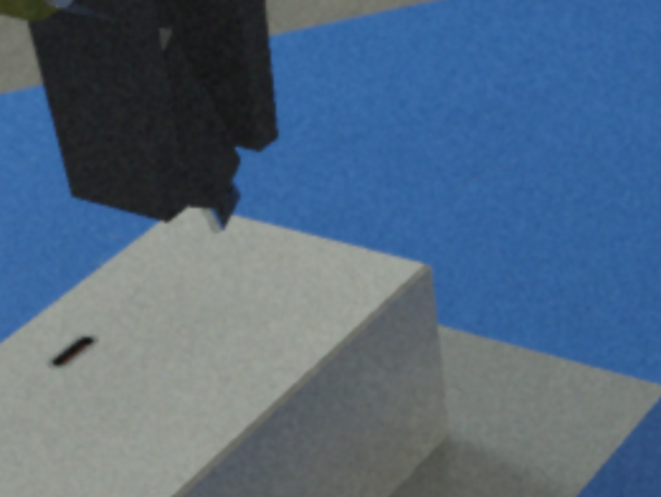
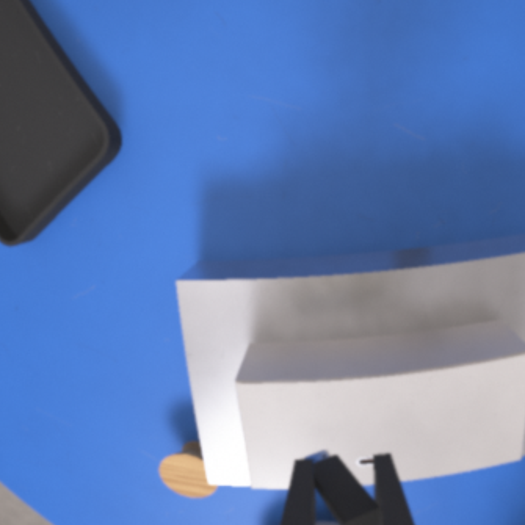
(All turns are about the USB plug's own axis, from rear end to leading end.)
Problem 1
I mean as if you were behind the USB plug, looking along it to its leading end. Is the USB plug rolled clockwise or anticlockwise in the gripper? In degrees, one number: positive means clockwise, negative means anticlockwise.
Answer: -8
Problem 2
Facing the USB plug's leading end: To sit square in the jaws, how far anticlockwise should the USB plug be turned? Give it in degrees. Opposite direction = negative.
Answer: 8
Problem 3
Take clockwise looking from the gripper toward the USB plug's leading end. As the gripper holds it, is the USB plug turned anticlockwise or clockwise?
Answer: Anticlockwise
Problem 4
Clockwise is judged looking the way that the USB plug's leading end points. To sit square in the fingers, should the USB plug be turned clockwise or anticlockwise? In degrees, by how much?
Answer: 8 degrees clockwise
